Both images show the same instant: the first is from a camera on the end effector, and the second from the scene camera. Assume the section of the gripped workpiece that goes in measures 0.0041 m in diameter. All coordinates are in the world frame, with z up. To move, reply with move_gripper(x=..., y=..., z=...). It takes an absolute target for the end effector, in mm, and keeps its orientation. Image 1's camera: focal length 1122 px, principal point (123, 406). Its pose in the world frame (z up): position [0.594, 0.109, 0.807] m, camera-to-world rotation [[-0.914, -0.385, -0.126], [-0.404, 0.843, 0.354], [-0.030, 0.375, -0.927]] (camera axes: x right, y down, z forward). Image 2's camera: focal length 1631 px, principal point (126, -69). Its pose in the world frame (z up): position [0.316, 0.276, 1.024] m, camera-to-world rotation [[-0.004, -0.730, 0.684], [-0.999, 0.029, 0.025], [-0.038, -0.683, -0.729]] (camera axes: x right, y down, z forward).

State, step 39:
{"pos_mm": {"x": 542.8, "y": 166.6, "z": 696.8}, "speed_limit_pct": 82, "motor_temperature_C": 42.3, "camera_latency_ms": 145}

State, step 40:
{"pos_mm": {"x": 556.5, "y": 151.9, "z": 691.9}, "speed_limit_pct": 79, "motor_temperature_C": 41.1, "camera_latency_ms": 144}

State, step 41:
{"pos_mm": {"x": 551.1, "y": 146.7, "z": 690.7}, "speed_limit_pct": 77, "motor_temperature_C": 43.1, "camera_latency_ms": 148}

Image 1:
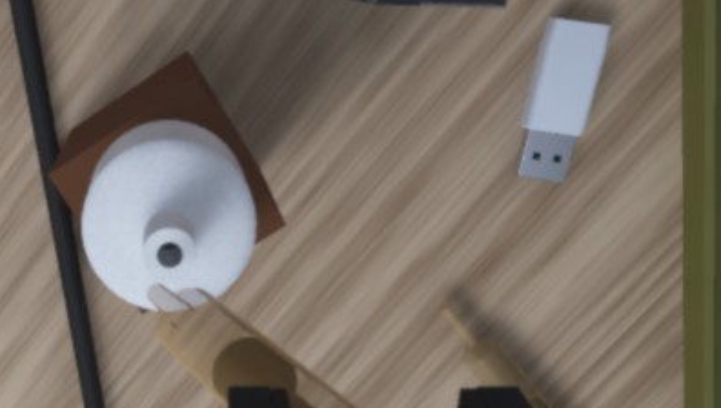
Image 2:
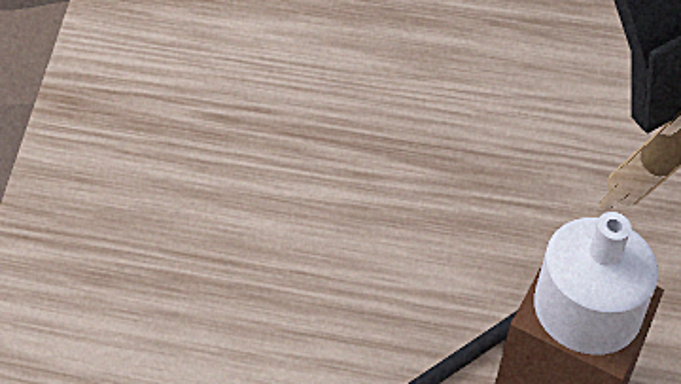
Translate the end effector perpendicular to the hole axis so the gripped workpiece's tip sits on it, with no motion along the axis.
move_gripper(x=550.7, y=142.4, z=690.7)
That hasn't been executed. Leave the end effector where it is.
move_gripper(x=551.1, y=146.7, z=690.7)
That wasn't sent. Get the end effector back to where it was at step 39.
move_gripper(x=542.8, y=166.6, z=696.8)
